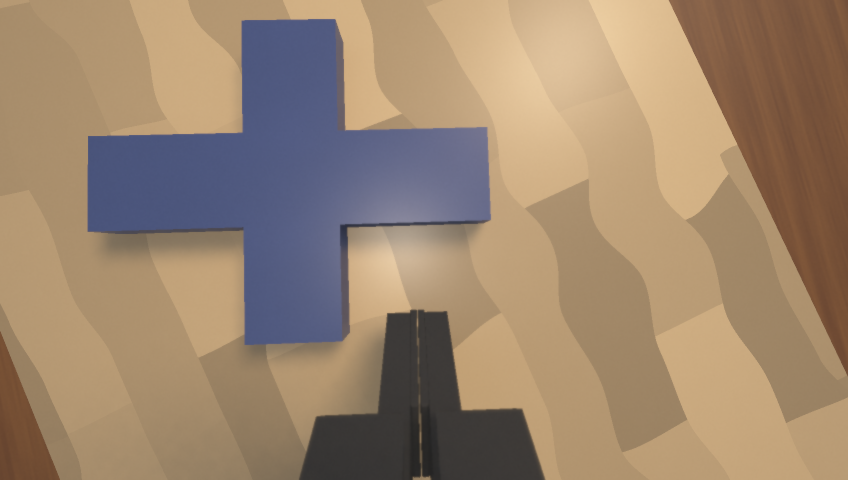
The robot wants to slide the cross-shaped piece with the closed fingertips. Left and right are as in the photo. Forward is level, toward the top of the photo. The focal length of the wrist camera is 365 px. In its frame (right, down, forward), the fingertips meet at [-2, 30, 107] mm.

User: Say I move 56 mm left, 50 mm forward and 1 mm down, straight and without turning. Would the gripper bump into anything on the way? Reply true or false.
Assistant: true
